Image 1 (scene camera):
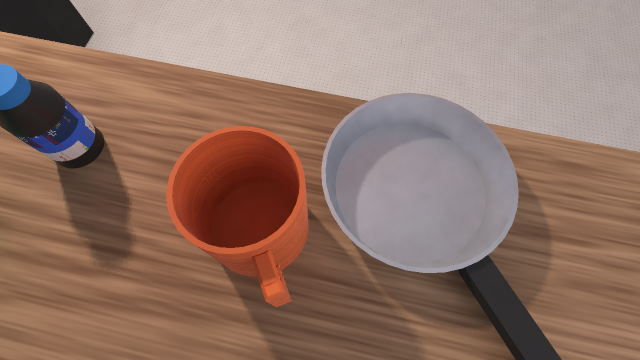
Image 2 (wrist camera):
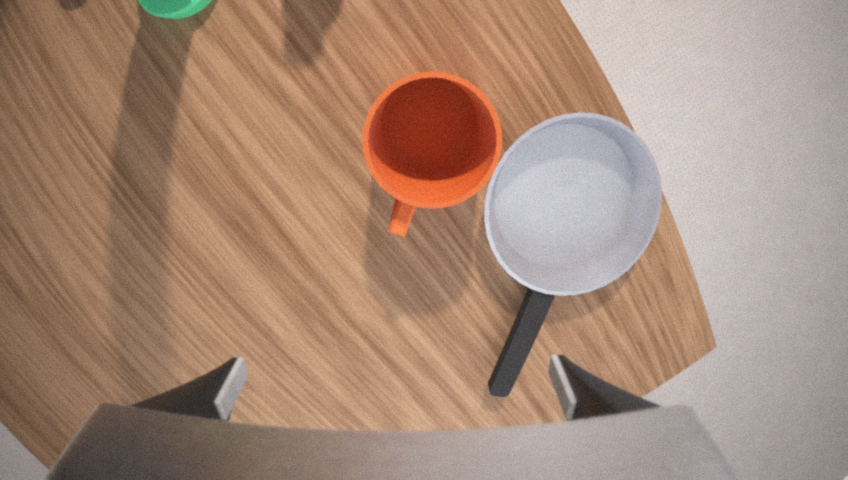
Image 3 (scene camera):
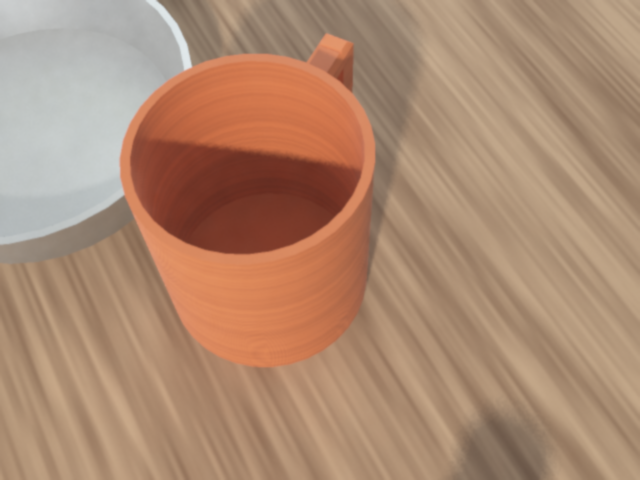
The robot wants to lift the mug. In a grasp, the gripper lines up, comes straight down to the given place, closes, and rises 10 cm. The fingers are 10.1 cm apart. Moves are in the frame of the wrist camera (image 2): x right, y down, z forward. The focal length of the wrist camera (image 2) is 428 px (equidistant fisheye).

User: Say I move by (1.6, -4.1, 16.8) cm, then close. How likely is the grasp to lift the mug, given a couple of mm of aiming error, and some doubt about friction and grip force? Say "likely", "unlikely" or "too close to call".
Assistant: unlikely
